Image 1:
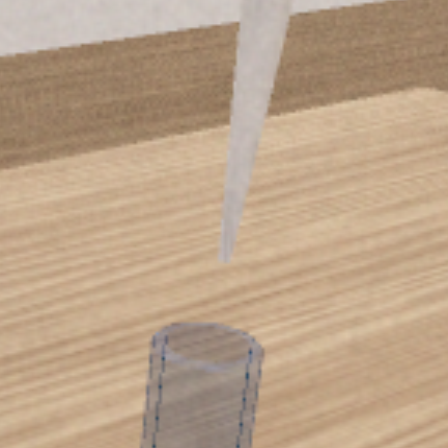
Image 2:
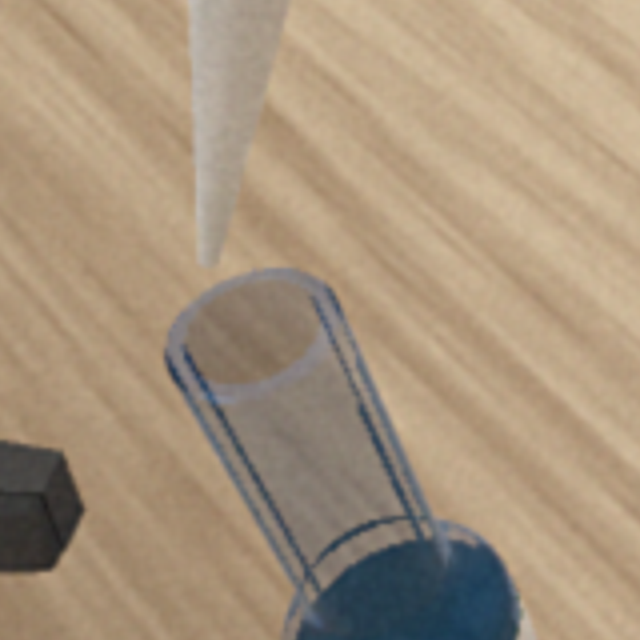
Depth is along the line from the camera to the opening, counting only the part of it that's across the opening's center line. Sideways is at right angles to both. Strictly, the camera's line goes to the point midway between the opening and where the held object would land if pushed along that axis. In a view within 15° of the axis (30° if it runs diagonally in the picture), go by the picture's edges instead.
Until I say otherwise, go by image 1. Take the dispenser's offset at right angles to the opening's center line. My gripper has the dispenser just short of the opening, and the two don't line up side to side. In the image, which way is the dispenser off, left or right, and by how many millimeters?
Right, 0.6 mm

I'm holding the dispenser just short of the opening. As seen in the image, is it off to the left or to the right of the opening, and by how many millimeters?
To the right, 0.6 mm

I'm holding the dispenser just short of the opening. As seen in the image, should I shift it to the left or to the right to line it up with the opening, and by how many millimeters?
To the left, 0.6 mm

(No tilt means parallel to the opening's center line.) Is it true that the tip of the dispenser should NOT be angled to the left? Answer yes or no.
yes

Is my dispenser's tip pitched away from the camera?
No.
